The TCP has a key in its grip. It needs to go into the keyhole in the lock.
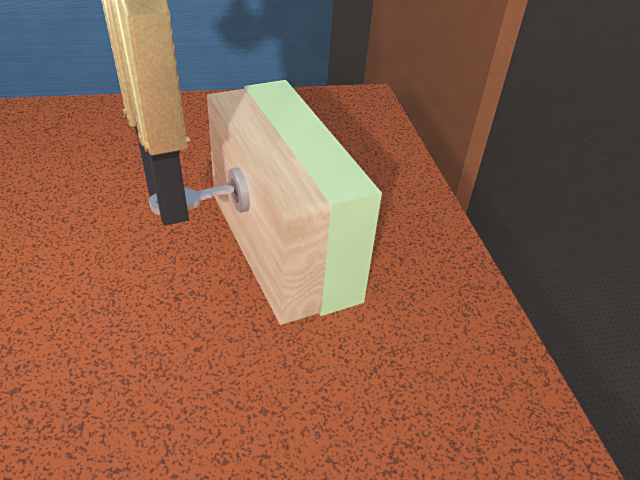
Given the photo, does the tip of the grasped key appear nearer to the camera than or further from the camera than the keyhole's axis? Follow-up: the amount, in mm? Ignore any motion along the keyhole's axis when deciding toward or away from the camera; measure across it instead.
Hard to tell from this view: probably between 16.0 mm nearer and 5.0 mm nearer. I'd look again from closer, or from another side.
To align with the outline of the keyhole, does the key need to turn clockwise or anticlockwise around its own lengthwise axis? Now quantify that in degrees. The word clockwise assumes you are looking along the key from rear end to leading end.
Hard to tell from this view: probably between 38° clockwise and 8° clockwise. I'd look again from closer, or from another side.
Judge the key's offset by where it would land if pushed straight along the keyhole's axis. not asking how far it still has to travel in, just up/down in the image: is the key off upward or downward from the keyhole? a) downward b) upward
b
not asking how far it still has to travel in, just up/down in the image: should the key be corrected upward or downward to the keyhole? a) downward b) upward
a
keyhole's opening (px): (234, 191)
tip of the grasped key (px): (233, 188)
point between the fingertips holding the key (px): (168, 208)
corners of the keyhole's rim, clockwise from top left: (232, 184), (237, 193), (237, 197), (232, 188)
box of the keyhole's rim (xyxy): [232, 184, 237, 197]
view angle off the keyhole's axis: 77°
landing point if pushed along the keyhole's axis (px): (236, 187)
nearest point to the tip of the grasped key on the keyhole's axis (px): (231, 191)
